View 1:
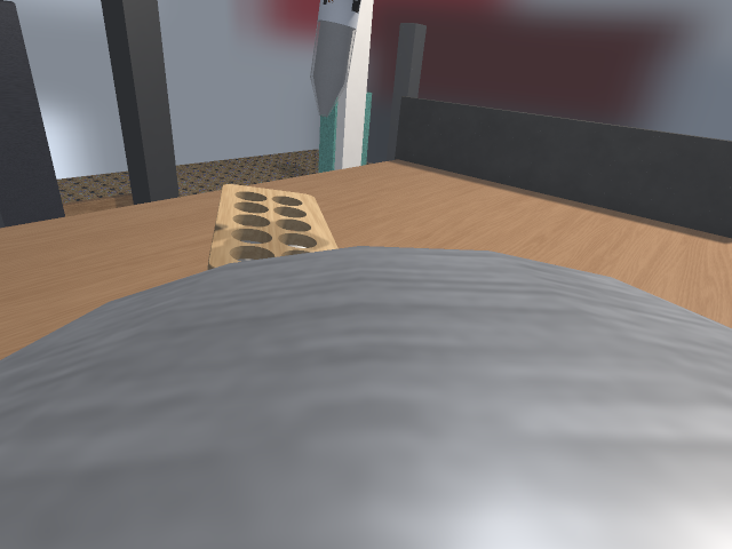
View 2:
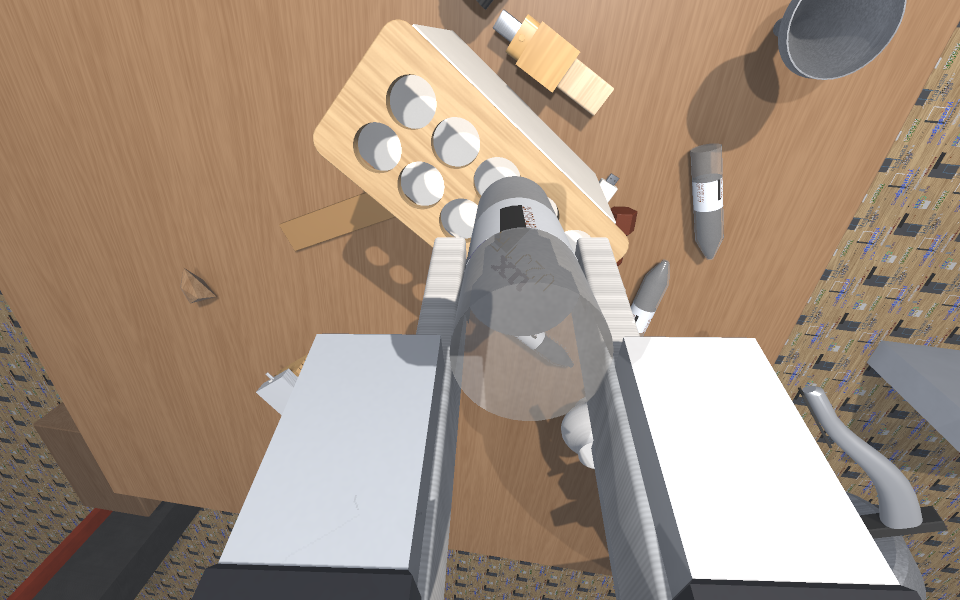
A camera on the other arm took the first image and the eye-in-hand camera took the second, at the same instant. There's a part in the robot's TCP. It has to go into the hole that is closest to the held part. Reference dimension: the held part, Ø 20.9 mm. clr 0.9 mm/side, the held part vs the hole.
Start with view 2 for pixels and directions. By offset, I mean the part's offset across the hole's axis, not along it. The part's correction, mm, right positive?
-5 mm
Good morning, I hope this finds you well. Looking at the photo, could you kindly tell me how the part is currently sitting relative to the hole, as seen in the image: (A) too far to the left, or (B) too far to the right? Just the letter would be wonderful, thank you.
B
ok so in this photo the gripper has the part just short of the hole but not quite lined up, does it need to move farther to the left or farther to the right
farther to the left
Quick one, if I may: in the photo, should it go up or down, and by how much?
Down, 7 mm
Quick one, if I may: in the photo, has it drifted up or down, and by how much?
Up, 7 mm
